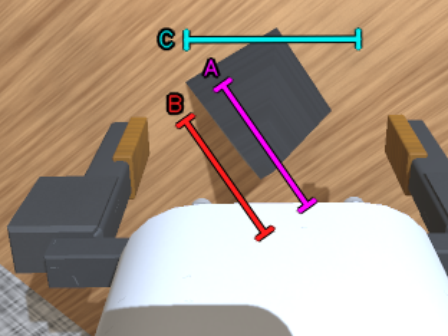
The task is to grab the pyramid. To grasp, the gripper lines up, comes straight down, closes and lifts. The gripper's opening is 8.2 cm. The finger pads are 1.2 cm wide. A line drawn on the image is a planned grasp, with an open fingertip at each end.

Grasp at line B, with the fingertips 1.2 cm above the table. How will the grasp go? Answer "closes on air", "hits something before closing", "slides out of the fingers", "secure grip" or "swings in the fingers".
closes on air
